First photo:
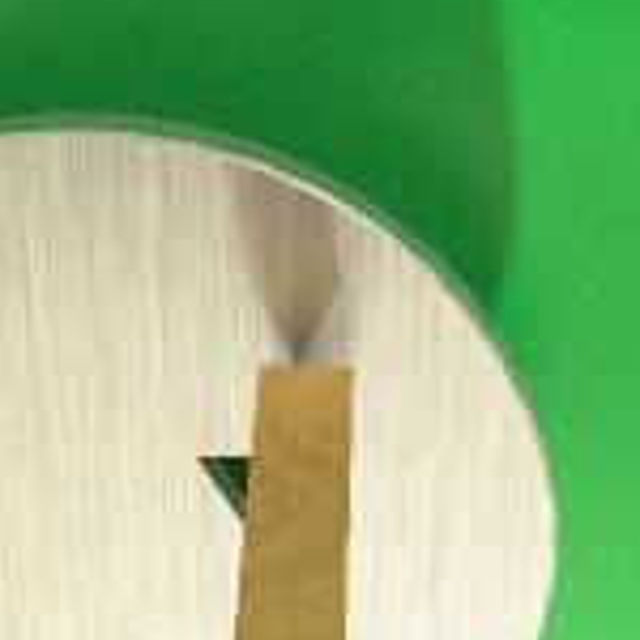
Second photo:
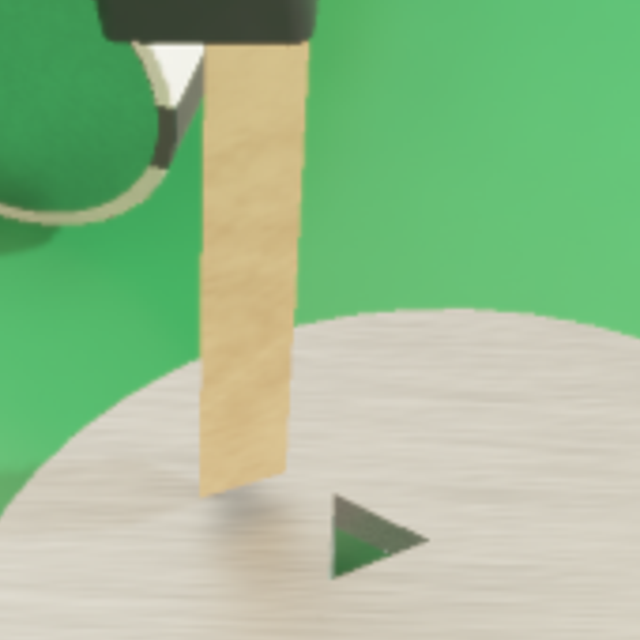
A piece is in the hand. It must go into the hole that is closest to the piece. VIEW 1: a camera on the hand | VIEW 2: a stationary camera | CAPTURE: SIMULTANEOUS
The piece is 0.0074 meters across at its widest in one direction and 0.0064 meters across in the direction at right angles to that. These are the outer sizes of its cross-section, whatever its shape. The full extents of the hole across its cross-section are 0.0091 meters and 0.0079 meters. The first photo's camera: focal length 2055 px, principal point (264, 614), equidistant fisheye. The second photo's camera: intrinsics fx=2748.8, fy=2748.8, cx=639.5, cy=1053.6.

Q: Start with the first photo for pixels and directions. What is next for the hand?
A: Swing the piece's back end 5.3° toward the viewer, pivoting on its leading end. Shift the piece 4 mm to the left and 11 mm away from the viewer. Then guide it straight in.
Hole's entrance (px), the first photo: (251, 484)
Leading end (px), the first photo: (305, 388)
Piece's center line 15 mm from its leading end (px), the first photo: (299, 504)
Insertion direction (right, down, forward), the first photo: [0.06, -0.58, 0.81]
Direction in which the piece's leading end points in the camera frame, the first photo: [0.05, -0.65, 0.76]
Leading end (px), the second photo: (231, 466)
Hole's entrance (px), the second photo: (364, 538)
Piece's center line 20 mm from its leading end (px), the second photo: (236, 274)
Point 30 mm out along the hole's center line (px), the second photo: (350, 245)
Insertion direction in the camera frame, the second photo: [-0.05, 0.51, 0.86]
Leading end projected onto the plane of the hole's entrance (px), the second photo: (233, 488)
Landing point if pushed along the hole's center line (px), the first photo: (307, 373)

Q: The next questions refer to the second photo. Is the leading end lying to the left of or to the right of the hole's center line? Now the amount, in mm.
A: 10 mm left
